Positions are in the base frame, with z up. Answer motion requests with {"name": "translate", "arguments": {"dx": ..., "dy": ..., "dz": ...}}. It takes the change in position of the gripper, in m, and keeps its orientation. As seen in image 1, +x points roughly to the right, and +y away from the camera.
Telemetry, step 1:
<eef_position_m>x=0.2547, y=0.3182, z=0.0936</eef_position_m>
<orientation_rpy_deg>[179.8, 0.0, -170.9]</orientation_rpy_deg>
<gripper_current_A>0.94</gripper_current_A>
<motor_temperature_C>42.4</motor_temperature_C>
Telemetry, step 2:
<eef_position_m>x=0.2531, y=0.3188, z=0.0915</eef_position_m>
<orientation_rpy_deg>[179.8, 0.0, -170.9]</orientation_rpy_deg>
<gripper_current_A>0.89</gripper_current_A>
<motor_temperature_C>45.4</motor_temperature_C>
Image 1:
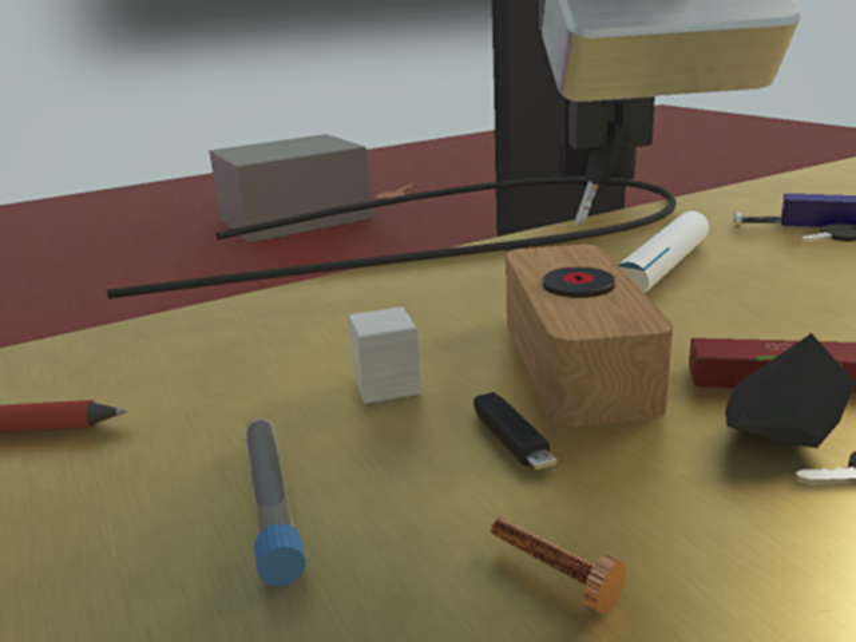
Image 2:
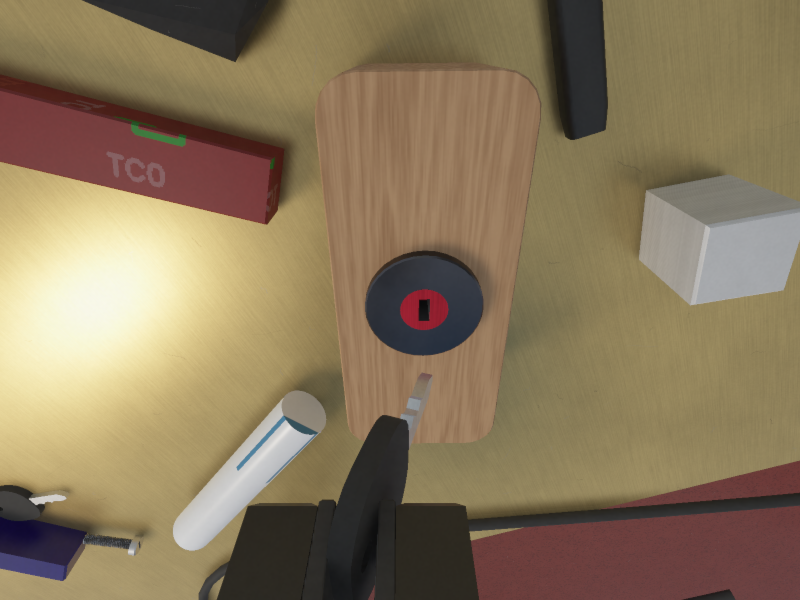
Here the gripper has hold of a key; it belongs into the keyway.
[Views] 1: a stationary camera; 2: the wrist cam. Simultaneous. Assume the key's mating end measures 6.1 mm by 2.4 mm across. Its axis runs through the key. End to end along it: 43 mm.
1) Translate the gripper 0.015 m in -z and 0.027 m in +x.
{"name": "translate", "arguments": {"dx": 0.0270, "dy": 0.0000, "dz": -0.0150}}
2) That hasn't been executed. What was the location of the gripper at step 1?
x=0.2547, y=0.3182, z=0.0936
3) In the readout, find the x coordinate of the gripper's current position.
0.2531
